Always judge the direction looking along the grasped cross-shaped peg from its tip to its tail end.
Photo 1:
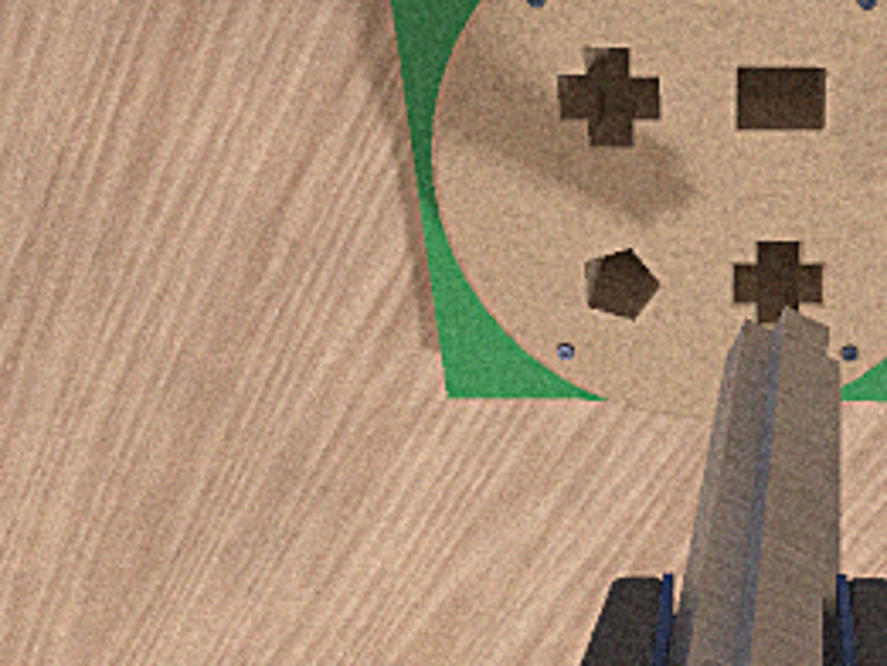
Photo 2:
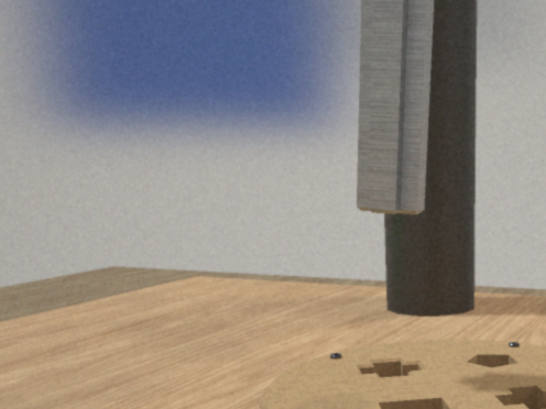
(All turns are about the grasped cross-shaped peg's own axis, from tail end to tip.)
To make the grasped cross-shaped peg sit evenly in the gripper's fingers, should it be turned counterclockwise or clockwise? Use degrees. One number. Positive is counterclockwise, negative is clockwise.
-25
